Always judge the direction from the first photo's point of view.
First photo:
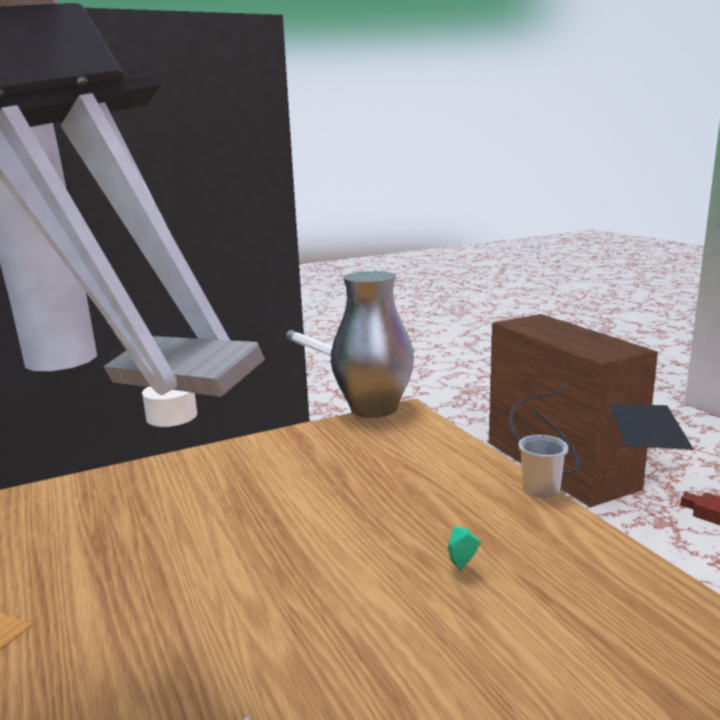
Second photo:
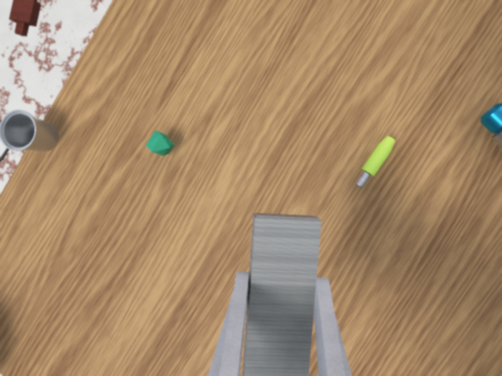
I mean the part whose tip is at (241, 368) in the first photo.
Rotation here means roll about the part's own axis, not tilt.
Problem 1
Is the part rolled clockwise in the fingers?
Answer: no
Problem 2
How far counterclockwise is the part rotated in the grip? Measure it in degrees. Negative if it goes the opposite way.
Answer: +8
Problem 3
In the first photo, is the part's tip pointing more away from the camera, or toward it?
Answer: toward
